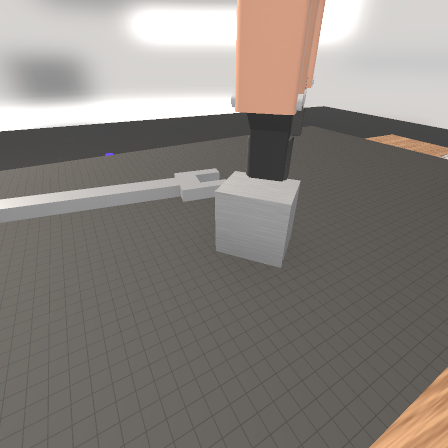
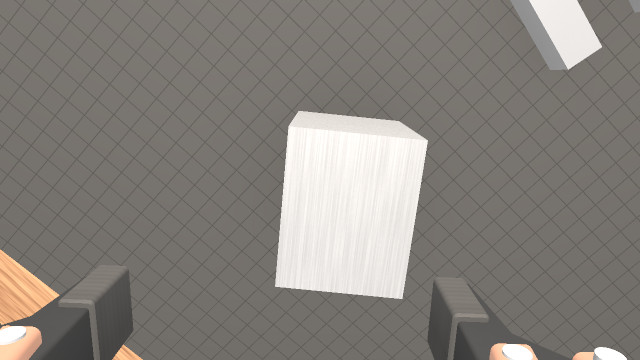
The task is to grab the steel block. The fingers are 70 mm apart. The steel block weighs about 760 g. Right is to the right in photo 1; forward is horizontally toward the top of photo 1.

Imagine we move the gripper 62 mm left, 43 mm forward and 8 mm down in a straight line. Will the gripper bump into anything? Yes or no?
No
